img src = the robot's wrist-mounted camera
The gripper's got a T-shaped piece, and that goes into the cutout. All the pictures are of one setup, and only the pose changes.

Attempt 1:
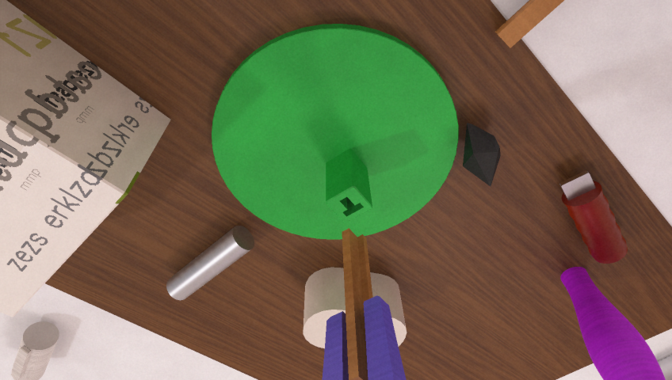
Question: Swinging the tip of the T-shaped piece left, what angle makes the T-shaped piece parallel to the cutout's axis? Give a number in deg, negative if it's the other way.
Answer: 0
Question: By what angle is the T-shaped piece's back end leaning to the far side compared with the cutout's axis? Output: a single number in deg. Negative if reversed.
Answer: 0
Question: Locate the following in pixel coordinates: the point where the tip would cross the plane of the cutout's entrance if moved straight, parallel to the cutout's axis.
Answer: [349, 205]

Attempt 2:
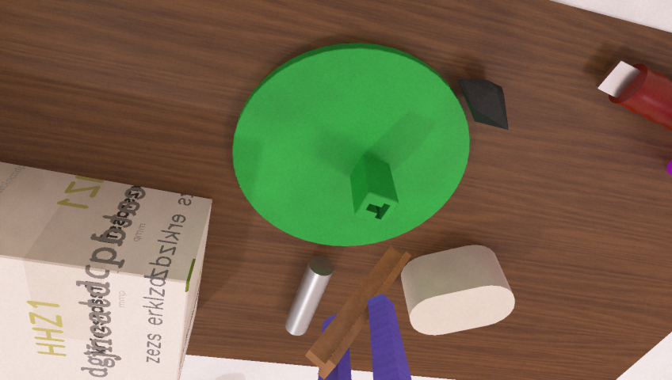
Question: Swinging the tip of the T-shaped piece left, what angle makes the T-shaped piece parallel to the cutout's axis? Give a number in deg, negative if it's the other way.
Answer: 28
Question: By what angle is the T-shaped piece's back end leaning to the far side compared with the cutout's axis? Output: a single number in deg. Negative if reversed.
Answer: -19
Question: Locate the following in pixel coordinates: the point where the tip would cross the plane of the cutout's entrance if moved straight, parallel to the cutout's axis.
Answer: [387, 209]

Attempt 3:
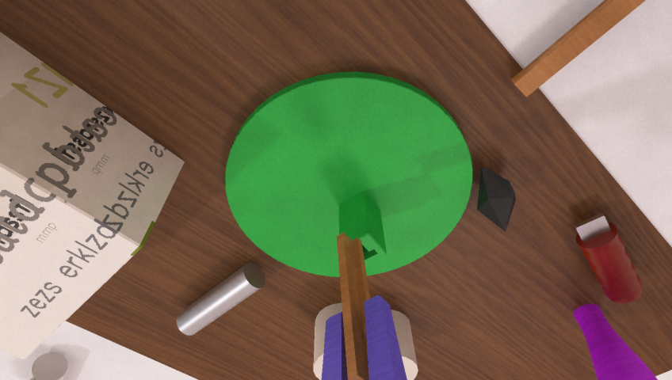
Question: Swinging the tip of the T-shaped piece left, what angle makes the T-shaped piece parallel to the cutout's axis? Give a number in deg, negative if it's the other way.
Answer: -2
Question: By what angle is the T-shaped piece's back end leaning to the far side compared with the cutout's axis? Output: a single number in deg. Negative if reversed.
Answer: -1
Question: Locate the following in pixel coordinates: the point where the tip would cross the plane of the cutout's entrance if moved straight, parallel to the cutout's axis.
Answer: [346, 229]

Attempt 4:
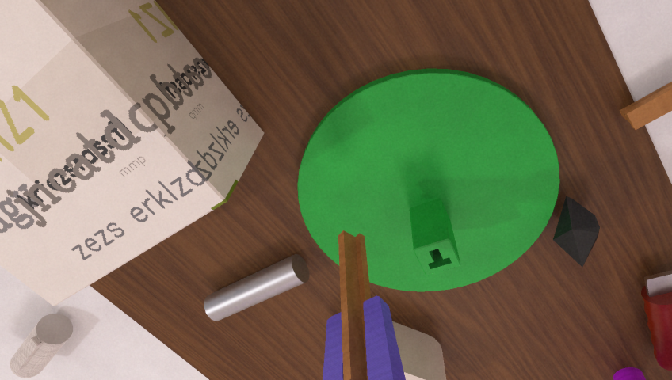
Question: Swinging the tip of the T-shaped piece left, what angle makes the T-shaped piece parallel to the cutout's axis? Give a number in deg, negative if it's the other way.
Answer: -5
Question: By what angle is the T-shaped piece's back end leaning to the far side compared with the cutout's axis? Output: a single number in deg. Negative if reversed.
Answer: 6
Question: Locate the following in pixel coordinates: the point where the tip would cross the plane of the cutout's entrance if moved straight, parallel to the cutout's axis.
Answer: [349, 234]

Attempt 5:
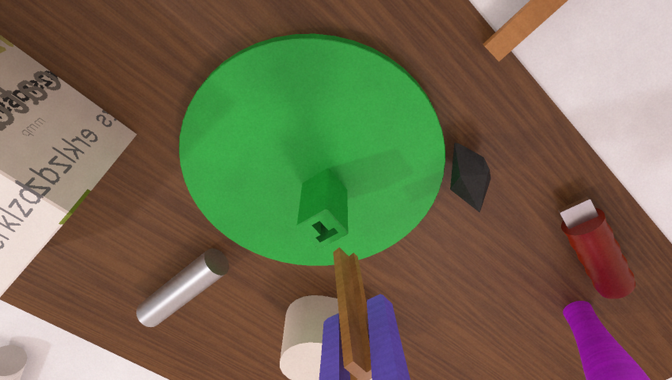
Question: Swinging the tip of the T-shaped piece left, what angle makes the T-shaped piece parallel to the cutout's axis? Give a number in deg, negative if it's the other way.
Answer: -3
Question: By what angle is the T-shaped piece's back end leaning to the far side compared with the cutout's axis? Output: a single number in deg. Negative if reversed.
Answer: -12
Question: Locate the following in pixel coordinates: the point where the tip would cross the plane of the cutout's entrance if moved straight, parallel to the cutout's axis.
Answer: [343, 254]

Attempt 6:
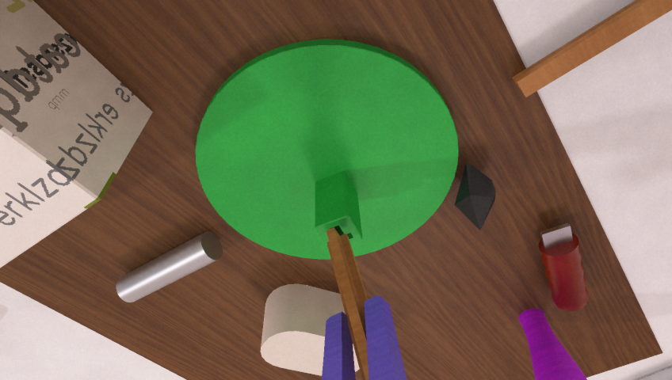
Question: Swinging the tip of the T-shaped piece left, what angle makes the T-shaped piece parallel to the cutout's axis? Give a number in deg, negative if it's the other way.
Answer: -10
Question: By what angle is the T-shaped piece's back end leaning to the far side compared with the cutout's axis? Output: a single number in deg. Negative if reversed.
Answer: 1
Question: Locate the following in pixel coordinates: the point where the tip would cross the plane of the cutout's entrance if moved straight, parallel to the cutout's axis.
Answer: [334, 227]

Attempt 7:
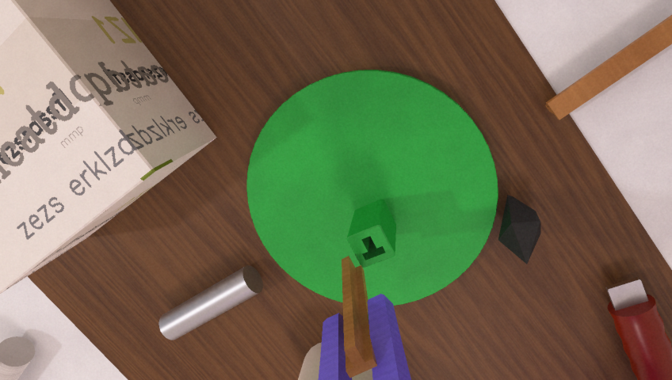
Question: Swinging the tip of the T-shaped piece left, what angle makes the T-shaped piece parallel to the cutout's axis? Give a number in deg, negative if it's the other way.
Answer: -8
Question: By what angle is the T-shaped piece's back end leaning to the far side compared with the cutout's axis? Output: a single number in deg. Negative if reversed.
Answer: -6
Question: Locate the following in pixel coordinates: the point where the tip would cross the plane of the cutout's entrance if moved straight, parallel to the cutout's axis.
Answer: [350, 264]

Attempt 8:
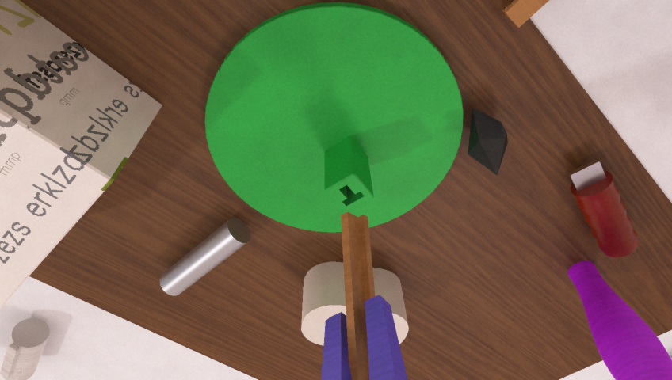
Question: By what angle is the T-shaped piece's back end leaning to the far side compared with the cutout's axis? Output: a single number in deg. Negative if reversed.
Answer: 19
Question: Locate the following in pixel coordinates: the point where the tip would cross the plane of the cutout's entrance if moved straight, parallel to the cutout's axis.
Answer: [349, 190]
